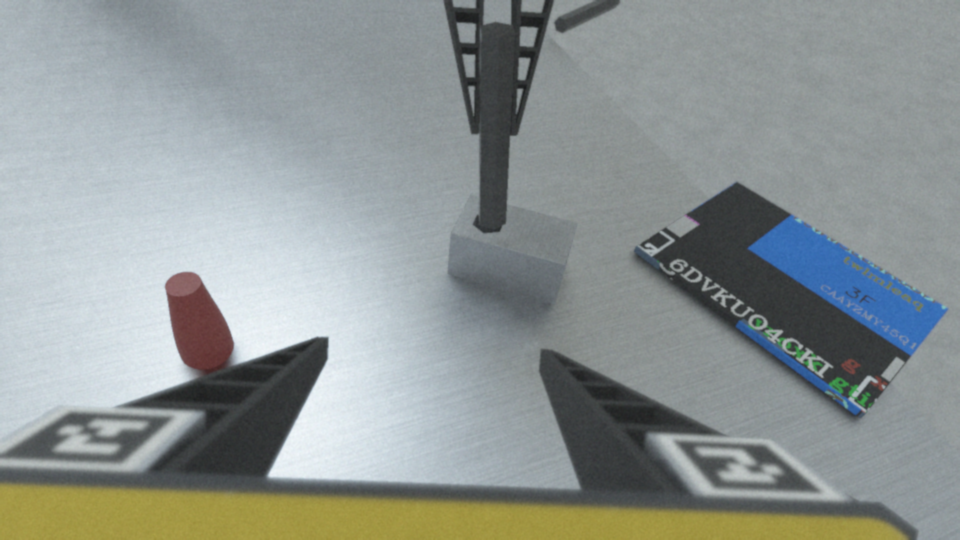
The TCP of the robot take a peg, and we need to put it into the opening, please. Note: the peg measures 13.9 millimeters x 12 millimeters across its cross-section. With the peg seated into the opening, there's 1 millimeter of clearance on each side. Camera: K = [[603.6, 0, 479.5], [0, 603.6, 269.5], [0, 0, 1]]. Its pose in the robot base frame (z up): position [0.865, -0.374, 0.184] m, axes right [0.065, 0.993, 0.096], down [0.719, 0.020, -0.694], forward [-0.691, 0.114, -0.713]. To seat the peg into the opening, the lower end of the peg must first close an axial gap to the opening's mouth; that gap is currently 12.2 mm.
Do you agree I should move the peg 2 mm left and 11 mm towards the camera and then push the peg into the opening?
No. That move goes the wrong way. Swing the peg's rear end 5 degrees right, pivoting on its tip. Turn it 21 degrees clockwise, as seen from its rear end. Shift the peg 2 mm left and 11 mm away from the camera. Then guide it straight in.

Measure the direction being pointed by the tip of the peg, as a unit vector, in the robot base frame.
[0.04, 0.09, -1.00]

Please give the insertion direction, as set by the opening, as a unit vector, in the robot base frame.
[0.00, 0.00, -1.00]

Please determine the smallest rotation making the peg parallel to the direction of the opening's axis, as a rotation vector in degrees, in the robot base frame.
[-5, 2, 0]
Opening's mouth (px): (488, 223)
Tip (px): (492, 219)
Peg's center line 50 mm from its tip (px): (494, 122)
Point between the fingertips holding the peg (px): (494, 134)
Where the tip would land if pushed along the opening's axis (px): (489, 239)
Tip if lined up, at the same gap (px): (491, 203)
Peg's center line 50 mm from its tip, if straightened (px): (506, 125)
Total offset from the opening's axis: 11 mm
